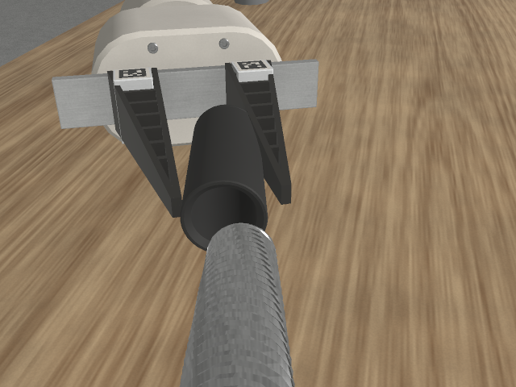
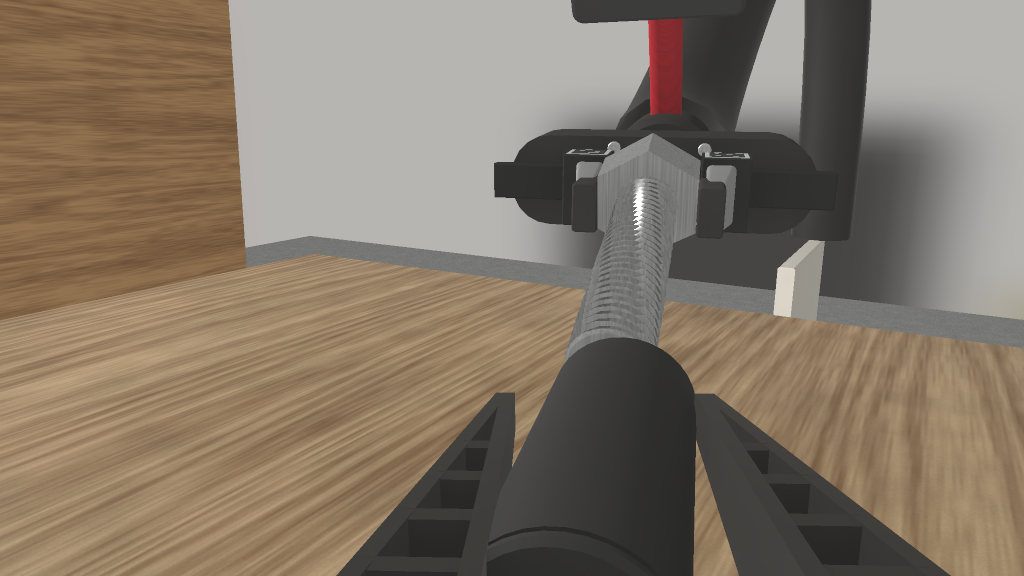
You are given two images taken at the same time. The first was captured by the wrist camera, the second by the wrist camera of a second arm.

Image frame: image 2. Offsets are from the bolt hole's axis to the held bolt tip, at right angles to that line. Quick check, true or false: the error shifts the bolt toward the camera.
False

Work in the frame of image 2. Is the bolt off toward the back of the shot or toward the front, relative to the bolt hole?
Toward the back
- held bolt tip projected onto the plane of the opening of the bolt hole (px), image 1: [240, 219]
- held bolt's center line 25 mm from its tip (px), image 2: [622, 309]
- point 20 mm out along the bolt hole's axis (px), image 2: [632, 366]
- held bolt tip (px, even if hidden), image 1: [241, 254]
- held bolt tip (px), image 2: [608, 368]

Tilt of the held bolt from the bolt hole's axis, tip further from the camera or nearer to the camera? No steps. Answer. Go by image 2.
further

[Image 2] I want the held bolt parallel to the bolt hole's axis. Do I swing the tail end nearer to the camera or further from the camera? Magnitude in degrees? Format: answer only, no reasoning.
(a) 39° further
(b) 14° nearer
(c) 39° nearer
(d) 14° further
d
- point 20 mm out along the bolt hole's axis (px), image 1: [223, 257]
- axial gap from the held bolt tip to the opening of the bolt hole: 18 mm
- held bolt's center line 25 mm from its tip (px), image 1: [240, 293]
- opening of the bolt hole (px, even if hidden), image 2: [623, 404]
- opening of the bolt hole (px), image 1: [224, 219]
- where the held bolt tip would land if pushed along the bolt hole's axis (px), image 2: [596, 403]

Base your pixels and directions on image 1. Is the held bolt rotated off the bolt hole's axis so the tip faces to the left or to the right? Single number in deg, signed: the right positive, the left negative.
1
